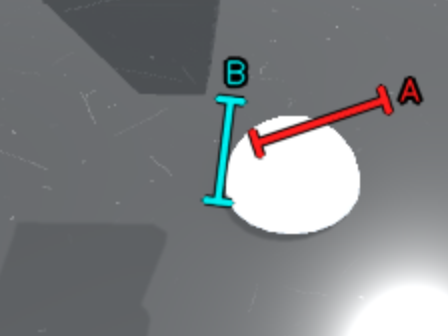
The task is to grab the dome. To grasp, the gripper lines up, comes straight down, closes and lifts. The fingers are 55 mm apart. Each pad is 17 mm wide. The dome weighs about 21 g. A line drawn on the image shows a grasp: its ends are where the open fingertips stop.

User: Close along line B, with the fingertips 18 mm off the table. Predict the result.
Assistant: It slips out as the fingers close.
